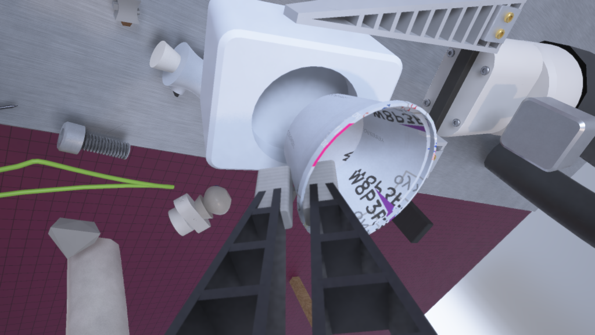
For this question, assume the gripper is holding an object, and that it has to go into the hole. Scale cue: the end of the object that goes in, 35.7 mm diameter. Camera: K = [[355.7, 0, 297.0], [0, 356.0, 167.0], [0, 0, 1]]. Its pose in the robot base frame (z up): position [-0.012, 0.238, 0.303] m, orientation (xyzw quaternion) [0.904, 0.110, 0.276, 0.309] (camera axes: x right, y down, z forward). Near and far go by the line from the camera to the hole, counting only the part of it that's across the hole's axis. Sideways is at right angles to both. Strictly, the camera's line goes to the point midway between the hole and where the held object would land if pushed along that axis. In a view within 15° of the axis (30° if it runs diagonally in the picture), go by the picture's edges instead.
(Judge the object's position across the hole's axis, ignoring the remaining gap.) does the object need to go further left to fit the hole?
yes
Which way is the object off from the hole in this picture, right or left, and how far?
Right, 2.9 mm
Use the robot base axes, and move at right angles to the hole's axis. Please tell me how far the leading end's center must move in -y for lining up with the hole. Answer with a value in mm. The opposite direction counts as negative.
-1.6
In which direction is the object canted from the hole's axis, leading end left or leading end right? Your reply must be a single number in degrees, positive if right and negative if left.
-12
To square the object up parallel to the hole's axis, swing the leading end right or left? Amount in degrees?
Right, 12°
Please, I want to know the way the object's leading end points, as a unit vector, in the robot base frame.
[0.00, -0.11, -0.99]
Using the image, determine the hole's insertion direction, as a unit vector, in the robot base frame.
[0.20, 0.00, -0.98]
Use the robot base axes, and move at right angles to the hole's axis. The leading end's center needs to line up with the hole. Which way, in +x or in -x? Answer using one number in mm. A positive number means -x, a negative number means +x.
6.2
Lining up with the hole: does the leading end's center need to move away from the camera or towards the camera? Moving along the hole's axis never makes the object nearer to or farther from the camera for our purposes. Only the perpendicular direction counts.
Towards
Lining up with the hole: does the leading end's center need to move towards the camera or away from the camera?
Towards
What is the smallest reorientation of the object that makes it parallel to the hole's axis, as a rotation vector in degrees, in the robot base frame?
[6, -11, 1]
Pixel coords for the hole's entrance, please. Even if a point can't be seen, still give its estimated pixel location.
[306, 120]
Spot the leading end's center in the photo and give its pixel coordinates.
[325, 137]
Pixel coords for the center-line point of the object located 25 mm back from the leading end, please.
[364, 172]
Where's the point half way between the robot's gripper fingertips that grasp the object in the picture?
[297, 173]
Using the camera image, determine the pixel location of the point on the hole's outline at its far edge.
[327, 156]
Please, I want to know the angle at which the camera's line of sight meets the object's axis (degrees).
45°
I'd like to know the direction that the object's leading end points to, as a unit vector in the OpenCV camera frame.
[-0.47, -0.53, 0.71]
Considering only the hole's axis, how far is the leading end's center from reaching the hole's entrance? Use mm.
8.2 mm
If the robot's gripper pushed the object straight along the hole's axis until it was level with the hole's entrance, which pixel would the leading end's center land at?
[319, 126]
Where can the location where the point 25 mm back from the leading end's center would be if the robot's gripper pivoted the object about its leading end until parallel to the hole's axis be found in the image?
[349, 178]
